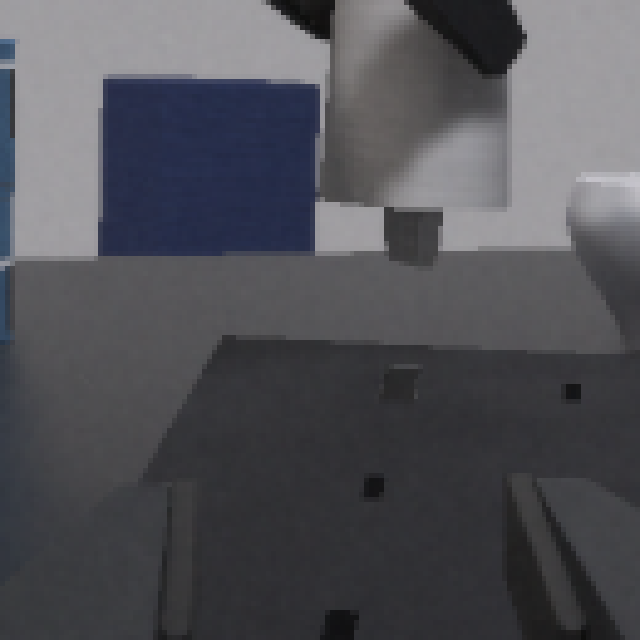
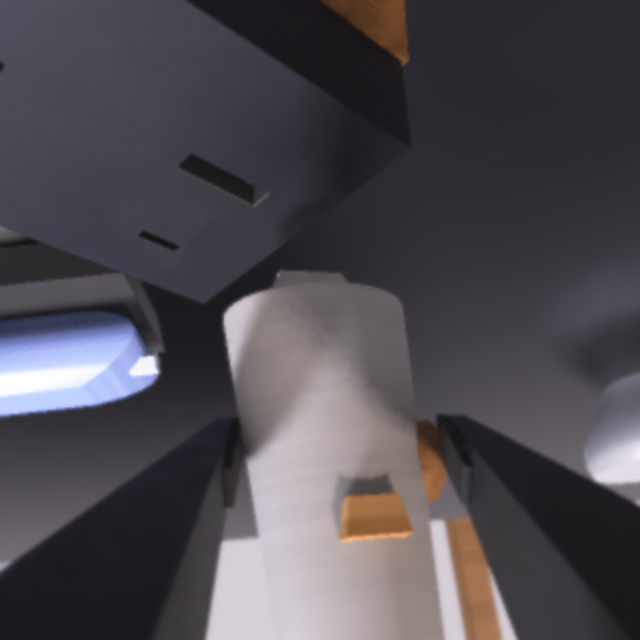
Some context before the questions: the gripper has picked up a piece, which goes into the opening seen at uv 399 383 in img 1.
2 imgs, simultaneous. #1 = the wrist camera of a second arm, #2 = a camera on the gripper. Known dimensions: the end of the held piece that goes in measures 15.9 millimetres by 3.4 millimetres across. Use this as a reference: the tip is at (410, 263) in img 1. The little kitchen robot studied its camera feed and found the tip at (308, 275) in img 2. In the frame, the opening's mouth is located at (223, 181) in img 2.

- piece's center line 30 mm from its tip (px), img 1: (418, 54)
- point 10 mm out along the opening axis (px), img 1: (401, 312)
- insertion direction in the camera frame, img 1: [-0.02, 0.97, 0.26]
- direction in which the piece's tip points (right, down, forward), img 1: [-0.03, 0.99, 0.13]
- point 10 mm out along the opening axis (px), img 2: (222, 225)
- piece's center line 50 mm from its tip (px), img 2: (346, 535)
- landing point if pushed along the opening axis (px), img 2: (307, 222)
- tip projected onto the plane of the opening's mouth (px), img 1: (407, 345)
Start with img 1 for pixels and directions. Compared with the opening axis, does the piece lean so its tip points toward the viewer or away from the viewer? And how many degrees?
toward, 8°
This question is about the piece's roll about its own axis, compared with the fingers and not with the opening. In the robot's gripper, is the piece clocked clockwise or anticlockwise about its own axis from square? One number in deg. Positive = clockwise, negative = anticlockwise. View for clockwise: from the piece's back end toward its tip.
18
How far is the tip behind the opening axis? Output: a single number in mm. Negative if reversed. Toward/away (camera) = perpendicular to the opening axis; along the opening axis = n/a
20
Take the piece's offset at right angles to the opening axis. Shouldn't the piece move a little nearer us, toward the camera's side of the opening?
Yes
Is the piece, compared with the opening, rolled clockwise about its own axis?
no
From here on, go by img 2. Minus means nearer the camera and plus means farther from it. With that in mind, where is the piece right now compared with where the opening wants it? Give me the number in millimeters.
+12 mm
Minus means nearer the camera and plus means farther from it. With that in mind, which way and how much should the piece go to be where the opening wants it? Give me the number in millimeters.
-12 mm
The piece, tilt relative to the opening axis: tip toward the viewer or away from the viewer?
toward
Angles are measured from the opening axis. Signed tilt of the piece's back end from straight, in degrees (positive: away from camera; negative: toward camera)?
+5°
